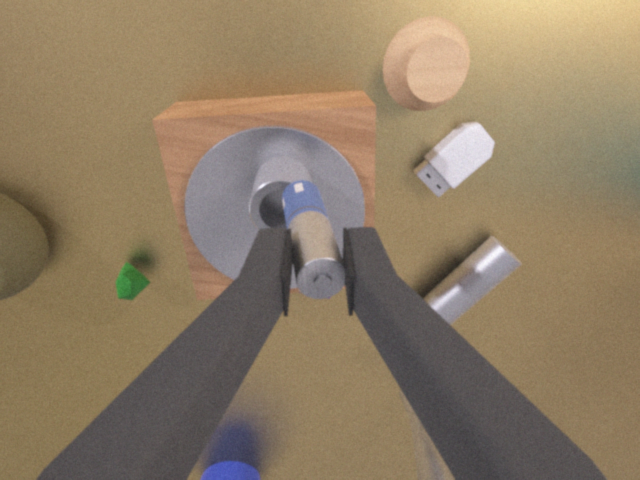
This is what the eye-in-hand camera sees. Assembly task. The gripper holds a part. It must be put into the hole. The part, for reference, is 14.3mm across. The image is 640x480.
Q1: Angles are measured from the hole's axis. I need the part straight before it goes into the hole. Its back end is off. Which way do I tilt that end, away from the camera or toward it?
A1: Toward the camera.
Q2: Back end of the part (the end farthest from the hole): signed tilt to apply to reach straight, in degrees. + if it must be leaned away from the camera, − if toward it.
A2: -4°
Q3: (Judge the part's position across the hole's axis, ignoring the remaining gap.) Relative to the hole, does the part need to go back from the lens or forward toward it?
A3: Back from the lens, 6.6 mm.
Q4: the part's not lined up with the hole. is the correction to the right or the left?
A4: to the left
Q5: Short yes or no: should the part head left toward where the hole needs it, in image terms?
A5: Yes
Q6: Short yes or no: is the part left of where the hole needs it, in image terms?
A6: No
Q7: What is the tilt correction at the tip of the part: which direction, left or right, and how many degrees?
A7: Right, 6°
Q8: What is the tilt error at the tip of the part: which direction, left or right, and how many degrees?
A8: Left, 6°
